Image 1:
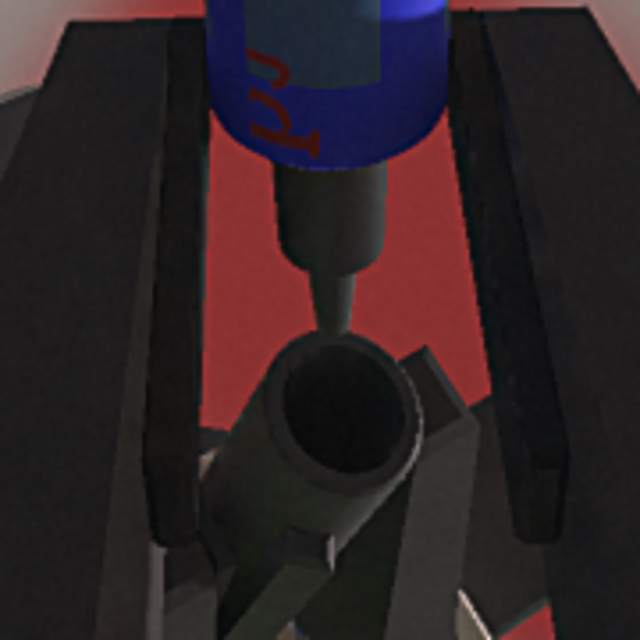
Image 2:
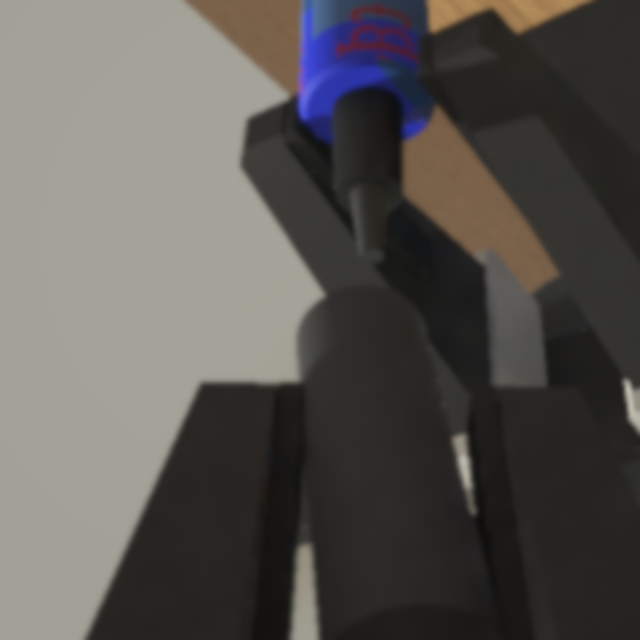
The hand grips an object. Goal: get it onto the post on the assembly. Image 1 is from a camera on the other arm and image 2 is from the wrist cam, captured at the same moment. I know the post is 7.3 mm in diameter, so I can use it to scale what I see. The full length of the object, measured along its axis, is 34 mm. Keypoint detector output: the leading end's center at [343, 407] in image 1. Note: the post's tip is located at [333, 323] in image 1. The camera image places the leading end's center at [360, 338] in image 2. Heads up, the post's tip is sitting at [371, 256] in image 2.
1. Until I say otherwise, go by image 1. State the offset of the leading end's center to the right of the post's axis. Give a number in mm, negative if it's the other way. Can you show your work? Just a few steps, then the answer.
Leading end at [343, 407], post at [333, 323]
Gap along the axis ≈ 9.1 mm
Pushed straight on, it lands at [342, 308]
Its miss has a component of 9.3 px to the right
Scale that way ≈ 15.56 px/mm
Offset = 9.3 / 15.56 = 0.6 mm
Answer: +0.6
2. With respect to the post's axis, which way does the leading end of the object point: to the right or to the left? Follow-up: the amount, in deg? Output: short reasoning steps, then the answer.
Leading end at [343, 407]
20 mm back along its center line: [268, 510]
If it were straight, that would be at [347, 600]
The difference has a component of 78.3 px to the left
At about 13.3 px/mm, that's 78.3 / 13.3 = 5.9 mm
Its back end leans asin(5.9 / 20) = 17° that way, so its leading end points to the right
Answer: 17° right
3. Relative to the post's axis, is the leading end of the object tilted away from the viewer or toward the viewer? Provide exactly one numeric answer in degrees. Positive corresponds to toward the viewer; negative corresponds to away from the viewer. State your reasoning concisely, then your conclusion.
Leading end at [343, 407]
20 mm back along its center line: [268, 510]
If it were straight, that would be at [347, 600]
The difference has a component of 71.7 px away from the viewer
At about 12.13 px/mm, that's 71.7 / 12.13 = 5.9 mm
Its back end leans asin(5.9 / 20) = 17° that way, so its leading end points toward the viewer
Answer: +17
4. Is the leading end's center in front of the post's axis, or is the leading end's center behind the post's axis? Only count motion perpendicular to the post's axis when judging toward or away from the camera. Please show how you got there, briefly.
Image 1: leading end at [343, 407], post at [333, 323]
Image 2: leading end at [360, 338], post at [371, 256]
Let g be the gap along the axis, d the offset away from image 1's camera, and s the offset to the right in image 1
s ≈ 0.6 mm
In image 1 it looks 5.4 mm out along the axis: 0.69 g - 0.72 d = 5.4
In image 2 it looks -1.2 mm across the axis (right is positive): -0.54 d - 0.84 s = -1.2
Solving: g = 9.2 mm, d = 1.3 mm
Answer: Behind
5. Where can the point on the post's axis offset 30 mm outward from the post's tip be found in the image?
[339, 624]
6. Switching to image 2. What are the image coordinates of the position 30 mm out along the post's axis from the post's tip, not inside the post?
[380, 580]
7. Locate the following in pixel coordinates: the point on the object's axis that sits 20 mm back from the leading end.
[387, 501]
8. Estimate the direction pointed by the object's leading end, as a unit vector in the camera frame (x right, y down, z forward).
[-0.04, -0.50, 0.86]
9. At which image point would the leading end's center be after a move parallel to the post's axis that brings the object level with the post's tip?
[358, 252]
